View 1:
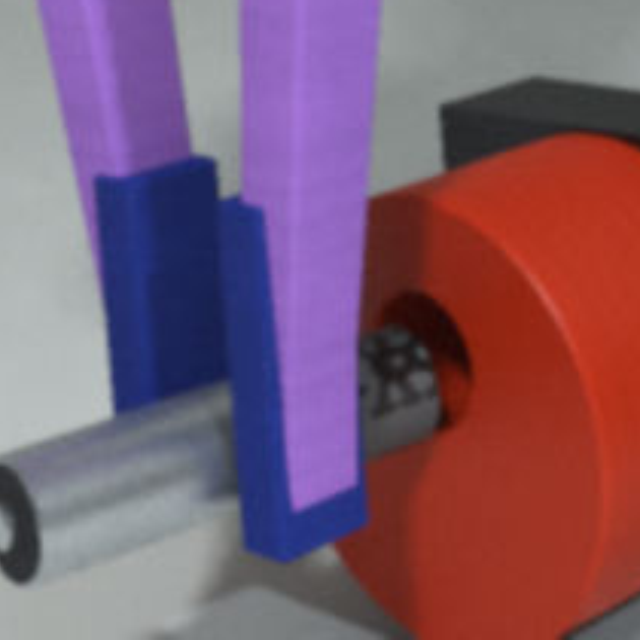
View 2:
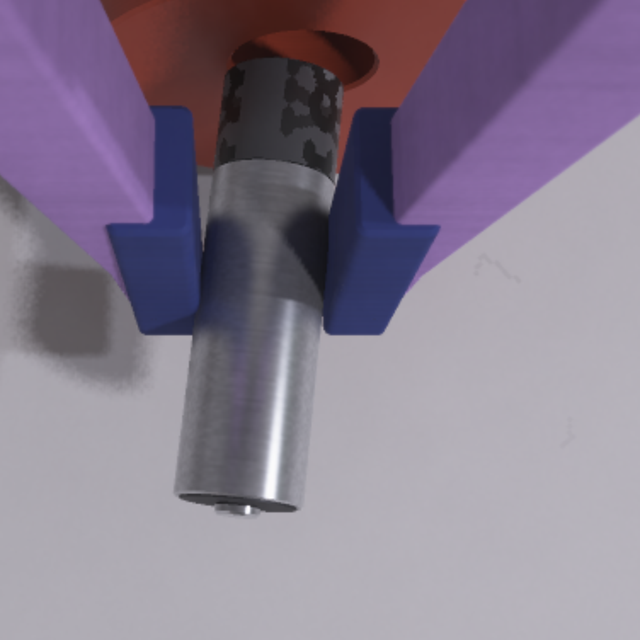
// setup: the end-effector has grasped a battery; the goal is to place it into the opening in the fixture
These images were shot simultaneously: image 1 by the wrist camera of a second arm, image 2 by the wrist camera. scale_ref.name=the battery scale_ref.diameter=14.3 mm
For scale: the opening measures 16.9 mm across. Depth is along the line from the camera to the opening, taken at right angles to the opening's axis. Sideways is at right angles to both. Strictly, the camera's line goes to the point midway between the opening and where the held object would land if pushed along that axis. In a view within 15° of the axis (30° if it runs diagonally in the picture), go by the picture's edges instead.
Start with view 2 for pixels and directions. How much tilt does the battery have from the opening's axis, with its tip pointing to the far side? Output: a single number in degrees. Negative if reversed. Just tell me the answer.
1

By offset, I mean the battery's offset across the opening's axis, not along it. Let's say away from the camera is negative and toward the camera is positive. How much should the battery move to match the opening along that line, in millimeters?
+2.6 mm

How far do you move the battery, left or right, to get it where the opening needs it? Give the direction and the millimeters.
2.2 mm right

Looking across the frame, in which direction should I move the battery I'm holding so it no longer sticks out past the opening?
To the right.

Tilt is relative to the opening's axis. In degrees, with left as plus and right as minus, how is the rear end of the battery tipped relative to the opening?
+6°

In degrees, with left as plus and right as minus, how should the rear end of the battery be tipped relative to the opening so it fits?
-6°
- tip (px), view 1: [405, 383]
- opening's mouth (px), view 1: [421, 362]
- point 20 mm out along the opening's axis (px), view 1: [287, 417]
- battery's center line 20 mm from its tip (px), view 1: [259, 435]
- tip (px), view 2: [284, 82]
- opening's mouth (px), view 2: [302, 66]
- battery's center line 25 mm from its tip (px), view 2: [262, 284]
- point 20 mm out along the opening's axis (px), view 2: [305, 229]
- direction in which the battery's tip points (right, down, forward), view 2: [0.10, -0.96, 0.25]
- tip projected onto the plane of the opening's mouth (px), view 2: [284, 76]
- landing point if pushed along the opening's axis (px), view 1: [411, 381]
